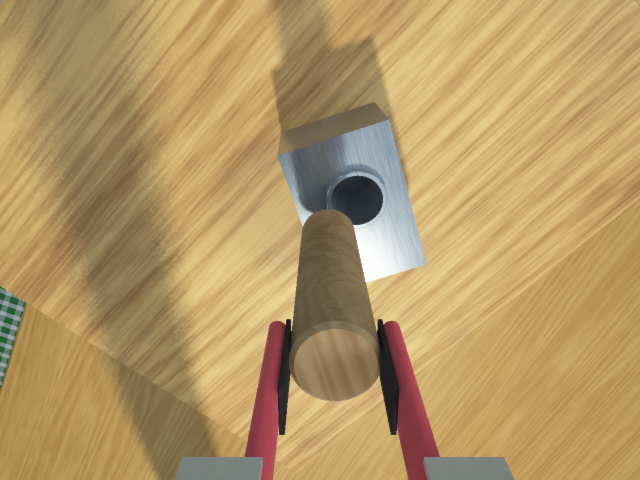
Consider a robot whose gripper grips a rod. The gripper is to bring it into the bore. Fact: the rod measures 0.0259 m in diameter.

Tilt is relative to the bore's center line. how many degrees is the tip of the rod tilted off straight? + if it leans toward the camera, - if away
-6°
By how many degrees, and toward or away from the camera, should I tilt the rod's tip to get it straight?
6 degrees, toward the camera.
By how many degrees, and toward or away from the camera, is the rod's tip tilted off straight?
6 degrees, away from the camera.
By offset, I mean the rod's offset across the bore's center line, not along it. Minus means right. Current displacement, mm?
17.2 mm
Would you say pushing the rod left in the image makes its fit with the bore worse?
Yes
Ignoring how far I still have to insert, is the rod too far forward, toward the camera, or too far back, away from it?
It's too far back.
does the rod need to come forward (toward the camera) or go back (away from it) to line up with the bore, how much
forward, 7.8 mm
